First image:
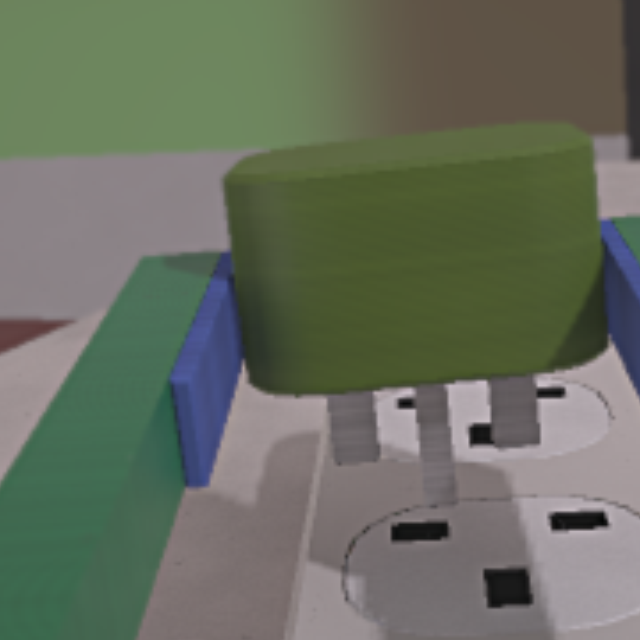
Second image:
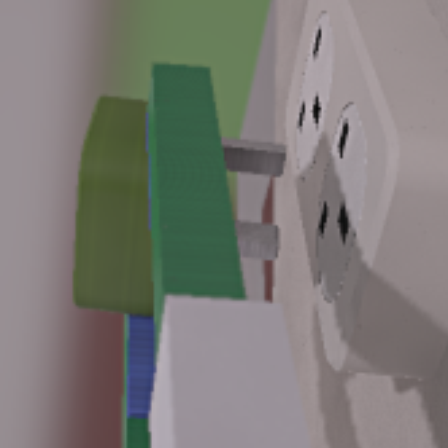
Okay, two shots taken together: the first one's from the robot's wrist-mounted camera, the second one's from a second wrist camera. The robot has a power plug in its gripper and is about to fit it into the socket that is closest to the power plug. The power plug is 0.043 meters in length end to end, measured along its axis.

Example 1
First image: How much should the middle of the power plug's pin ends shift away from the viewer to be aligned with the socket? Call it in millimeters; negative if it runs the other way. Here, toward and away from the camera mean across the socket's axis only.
-1

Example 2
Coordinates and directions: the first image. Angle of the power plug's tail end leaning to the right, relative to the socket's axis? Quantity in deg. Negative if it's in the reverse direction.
-1

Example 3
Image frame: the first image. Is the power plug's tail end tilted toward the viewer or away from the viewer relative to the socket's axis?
away

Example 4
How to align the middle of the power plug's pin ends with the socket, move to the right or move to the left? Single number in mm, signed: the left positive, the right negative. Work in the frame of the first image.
-8

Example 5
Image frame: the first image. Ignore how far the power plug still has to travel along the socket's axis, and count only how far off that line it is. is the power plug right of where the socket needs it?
no

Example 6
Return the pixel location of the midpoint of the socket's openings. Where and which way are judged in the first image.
(503, 558)

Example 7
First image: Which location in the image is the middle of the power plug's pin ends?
(439, 475)

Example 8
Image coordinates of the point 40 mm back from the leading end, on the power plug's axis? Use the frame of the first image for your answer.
(408, 171)

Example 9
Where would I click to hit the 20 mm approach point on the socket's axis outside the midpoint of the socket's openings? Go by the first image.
(494, 416)

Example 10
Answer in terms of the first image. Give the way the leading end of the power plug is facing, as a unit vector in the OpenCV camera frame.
[0.10, 0.98, 0.18]

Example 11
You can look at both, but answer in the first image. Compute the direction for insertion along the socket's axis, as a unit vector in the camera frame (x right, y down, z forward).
[0.09, 0.96, 0.25]

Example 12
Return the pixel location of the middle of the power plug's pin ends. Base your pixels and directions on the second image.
(277, 224)

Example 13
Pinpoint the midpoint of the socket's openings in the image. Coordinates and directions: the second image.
(338, 203)

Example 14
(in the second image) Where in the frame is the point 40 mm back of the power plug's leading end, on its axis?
(100, 202)

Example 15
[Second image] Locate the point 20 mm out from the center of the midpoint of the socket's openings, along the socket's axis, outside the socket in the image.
(247, 194)

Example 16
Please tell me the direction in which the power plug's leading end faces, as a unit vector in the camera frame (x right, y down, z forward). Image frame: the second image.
[0.99, 0.12, -0.06]

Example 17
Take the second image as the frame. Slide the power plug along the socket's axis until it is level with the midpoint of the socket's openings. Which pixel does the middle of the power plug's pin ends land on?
(331, 229)

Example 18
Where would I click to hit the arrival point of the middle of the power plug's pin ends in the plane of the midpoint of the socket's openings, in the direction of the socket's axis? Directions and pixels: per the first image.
(446, 559)

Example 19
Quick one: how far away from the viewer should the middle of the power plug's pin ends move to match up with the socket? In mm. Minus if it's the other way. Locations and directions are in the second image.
-5

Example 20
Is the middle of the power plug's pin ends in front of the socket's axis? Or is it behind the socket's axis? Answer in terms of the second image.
behind

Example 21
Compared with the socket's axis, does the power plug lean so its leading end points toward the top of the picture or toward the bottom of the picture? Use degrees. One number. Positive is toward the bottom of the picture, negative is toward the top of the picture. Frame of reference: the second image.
1
